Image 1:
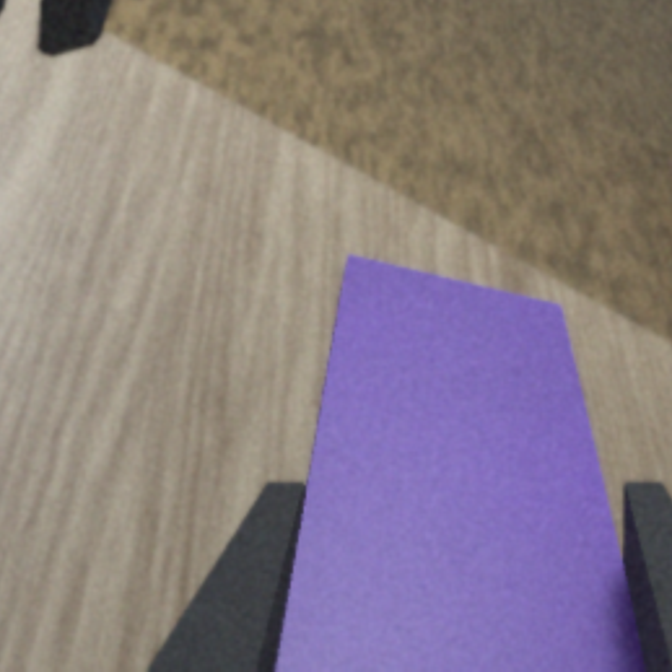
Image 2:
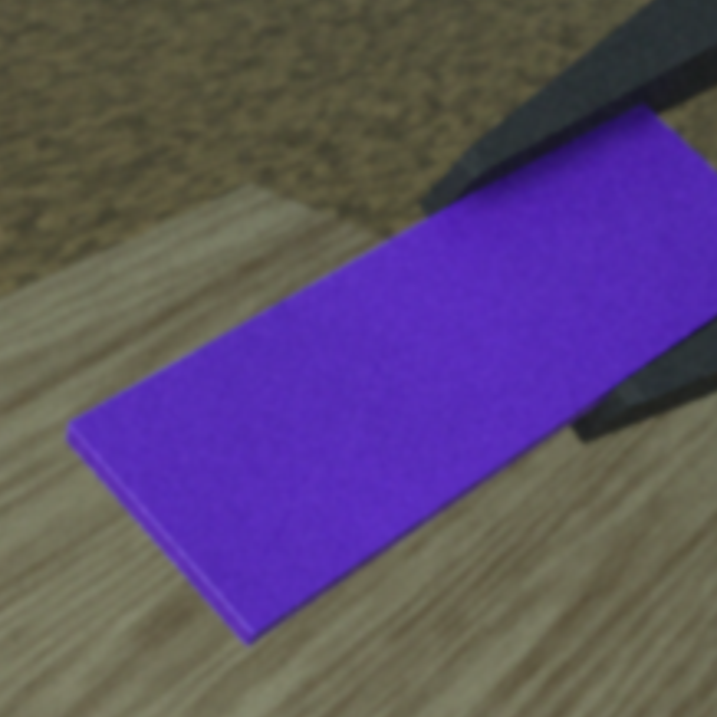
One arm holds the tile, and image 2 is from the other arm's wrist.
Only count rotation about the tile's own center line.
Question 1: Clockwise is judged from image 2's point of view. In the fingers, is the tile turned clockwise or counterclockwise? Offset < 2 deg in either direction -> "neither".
counterclockwise
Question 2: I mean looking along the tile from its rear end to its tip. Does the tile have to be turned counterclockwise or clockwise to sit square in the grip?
counterclockwise
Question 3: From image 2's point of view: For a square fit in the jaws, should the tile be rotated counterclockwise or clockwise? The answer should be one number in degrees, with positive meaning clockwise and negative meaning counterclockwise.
14
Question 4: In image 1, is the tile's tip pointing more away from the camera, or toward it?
away
